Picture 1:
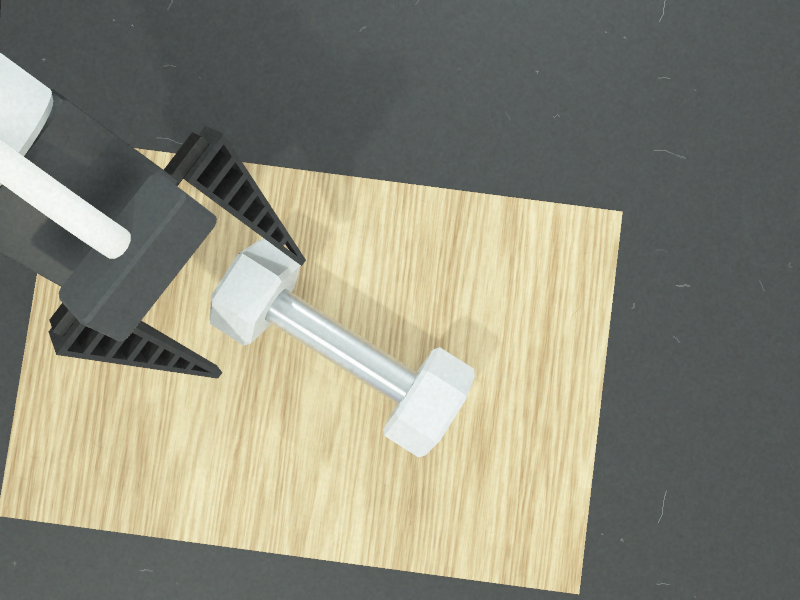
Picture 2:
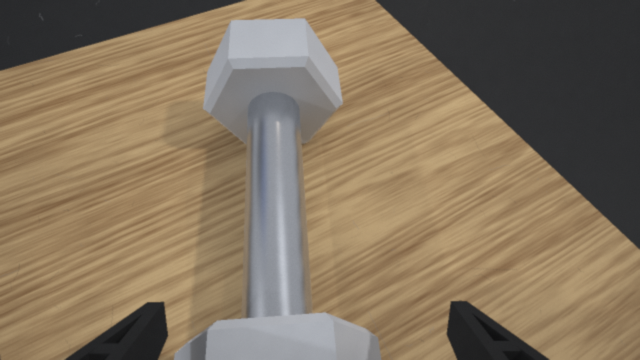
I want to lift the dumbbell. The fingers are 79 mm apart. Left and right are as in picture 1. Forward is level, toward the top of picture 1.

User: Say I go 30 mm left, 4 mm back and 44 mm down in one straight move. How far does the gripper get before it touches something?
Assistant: About 10 mm
